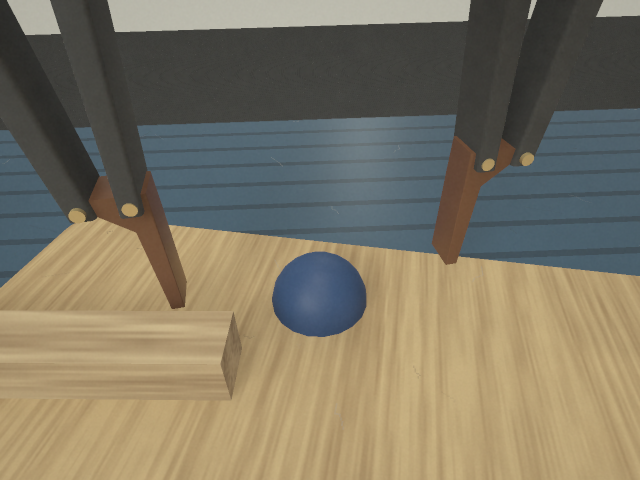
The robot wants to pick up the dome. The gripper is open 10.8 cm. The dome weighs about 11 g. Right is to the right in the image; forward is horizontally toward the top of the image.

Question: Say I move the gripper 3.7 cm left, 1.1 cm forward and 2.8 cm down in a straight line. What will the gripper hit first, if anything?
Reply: The table
